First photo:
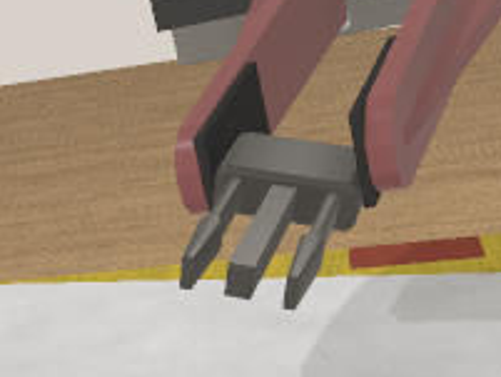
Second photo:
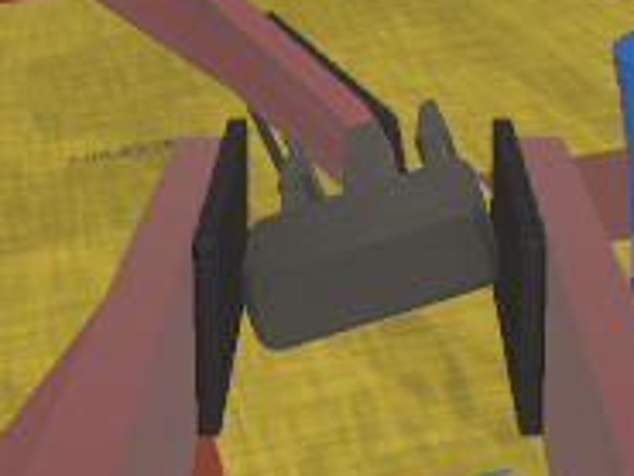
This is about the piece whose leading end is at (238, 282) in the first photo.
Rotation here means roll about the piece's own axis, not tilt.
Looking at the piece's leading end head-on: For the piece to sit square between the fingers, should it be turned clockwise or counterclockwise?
counterclockwise

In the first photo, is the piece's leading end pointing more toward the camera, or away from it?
toward

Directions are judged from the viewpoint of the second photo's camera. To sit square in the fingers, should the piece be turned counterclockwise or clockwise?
clockwise

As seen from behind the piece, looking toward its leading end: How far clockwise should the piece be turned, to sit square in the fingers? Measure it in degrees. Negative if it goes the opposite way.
18.3
